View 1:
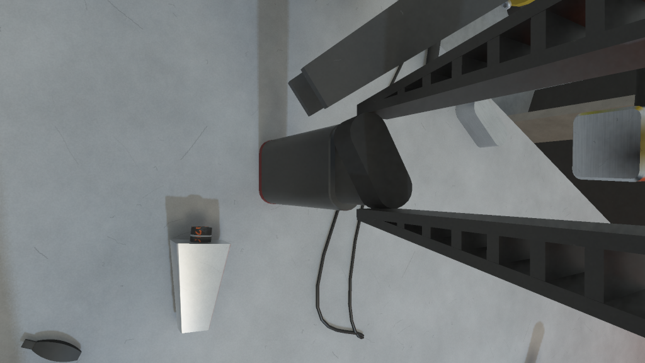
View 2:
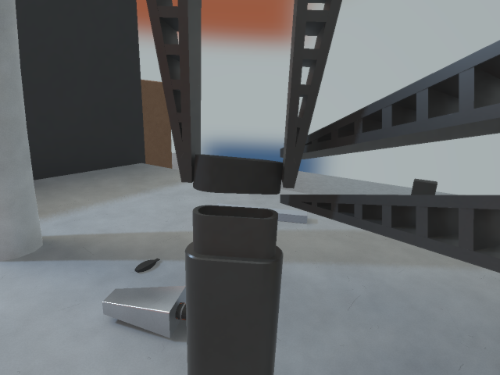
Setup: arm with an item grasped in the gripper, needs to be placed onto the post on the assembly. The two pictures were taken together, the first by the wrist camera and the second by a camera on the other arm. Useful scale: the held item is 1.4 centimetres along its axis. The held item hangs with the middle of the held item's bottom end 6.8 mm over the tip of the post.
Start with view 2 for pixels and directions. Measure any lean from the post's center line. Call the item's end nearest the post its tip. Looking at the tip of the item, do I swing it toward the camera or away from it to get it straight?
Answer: Away

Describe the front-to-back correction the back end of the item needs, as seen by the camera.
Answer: Leaning toward the camera

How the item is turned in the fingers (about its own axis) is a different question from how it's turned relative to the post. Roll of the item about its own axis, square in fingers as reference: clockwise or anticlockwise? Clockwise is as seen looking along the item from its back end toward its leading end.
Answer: anticlockwise

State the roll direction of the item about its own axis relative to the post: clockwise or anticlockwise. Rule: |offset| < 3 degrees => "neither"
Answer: anticlockwise

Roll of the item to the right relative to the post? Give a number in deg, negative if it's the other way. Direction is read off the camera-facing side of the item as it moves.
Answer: 27

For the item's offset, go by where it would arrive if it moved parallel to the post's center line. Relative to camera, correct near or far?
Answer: Near

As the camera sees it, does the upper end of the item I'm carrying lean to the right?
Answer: Yes

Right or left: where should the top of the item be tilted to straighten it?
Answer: left

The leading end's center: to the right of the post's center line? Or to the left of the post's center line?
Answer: right

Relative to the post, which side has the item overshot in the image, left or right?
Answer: Right

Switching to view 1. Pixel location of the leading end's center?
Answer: [363, 164]

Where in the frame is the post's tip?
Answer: [369, 165]

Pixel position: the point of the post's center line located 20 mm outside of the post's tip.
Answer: [401, 163]

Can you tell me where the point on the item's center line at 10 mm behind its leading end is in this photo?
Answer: [377, 161]

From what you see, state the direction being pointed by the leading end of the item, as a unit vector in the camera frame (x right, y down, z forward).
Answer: [-0.42, 0.06, 0.91]

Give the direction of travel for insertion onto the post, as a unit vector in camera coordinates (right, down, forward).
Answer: [-0.52, 0.00, 0.85]

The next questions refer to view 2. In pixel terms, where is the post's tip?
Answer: [235, 211]

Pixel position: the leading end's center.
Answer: [238, 190]

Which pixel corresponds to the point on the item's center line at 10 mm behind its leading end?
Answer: [240, 166]

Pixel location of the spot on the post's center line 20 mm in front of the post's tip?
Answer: [236, 163]

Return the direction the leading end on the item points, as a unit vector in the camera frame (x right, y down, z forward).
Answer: [-0.11, 0.98, 0.16]

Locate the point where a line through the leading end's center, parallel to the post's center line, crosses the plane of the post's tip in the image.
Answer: [237, 205]

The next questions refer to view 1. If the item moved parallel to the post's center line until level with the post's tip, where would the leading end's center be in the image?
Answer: [353, 165]
